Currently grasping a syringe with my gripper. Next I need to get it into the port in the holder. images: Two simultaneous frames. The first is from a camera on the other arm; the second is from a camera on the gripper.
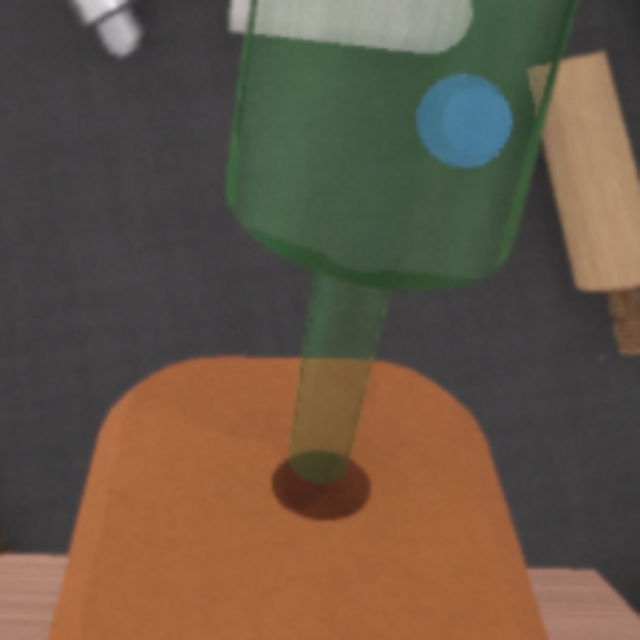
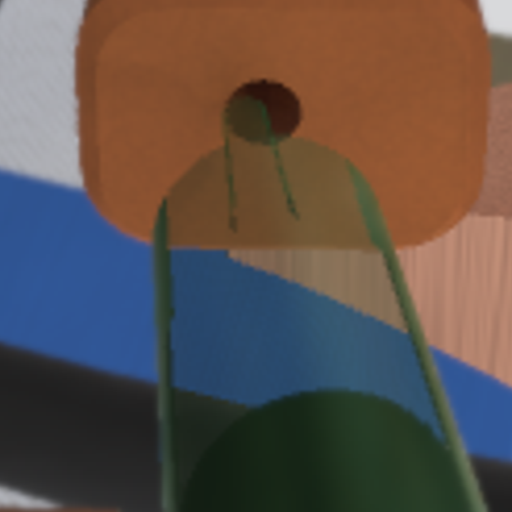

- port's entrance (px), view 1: (321, 484)
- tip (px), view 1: (317, 460)
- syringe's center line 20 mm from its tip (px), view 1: (371, 183)
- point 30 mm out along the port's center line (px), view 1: (322, 4)
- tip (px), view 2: (244, 117)
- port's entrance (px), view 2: (263, 112)
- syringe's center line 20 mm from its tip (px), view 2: (270, 251)
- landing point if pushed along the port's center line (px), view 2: (244, 114)
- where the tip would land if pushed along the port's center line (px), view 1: (317, 467)
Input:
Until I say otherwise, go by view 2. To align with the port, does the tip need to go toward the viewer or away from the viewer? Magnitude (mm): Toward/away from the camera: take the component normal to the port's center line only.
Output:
0 mm
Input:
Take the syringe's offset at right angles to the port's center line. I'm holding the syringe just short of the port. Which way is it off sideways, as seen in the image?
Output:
Left.
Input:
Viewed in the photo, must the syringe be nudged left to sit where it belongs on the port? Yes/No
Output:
No
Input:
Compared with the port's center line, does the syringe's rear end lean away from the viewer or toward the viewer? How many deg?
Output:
toward, 8.4°
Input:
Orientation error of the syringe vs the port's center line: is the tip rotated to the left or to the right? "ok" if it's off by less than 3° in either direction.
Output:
left
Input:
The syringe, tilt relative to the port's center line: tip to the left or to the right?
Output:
left
